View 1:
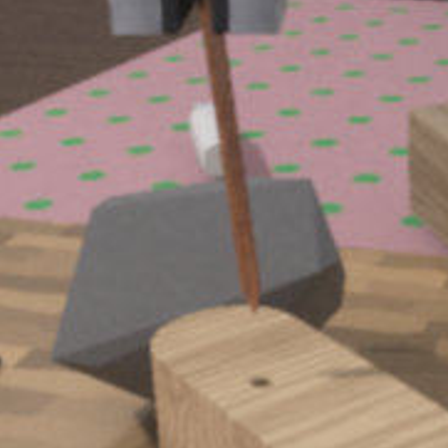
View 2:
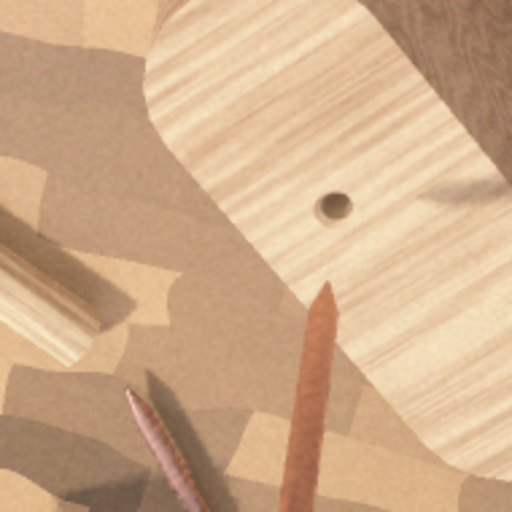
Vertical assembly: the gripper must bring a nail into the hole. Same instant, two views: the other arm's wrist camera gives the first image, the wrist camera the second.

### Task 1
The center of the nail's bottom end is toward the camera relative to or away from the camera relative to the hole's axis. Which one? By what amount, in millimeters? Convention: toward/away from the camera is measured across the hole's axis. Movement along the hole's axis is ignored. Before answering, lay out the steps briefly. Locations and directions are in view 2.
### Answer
View 2: tip at [327, 282], hole at [336, 209]
View 1: tip at [254, 313], hole at [263, 380]
Let g be the gap along the axis, d the offset away from view 2's camera, and s the offset to the right in view 2
s ≈ -0.6 mm
In view 2 it looks 5.9 mm out along the axis: 0.56 g + 0.83 d = 5.9
In view 1 it looks 8.7 mm out along the axis: 0.88 g - 0.47 d - 0.06 s = 8.7
Solving: g = 10.0 mm, d = 0.3 mm
So: 0.3 mm away

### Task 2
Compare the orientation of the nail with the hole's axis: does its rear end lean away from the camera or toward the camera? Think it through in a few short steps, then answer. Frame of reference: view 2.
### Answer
If it were straight, the nail would be seen about 36° from end-on
It's seen about 40° from end-on
Its rear end leans 40 - 36 = 4° away from the camera, so its tip points toward the camera
So: away

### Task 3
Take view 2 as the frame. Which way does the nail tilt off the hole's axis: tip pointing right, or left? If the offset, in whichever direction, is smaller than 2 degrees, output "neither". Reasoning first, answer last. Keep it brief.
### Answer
Tip at [327, 282]
20 mm back along its center line: [302, 463]
If it were straight, that would be at [321, 447]
The difference has a component of 18.4 px left
At about 13.52 px/mm, that's 18.4 / 13.52 = 1.4 mm
Its rear end leans asin(1.4 / 20) = 4° that way, so its tip points right
So: right
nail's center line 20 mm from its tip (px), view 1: [233, 170]
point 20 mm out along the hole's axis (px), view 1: [255, 239]
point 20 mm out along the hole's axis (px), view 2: [331, 355]
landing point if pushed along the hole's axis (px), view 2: [330, 213]
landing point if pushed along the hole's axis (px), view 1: [258, 381]

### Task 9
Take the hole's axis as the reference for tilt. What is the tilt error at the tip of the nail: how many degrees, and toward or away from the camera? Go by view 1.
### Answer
4° away from the camera

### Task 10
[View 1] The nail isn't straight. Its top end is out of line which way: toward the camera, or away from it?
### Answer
toward
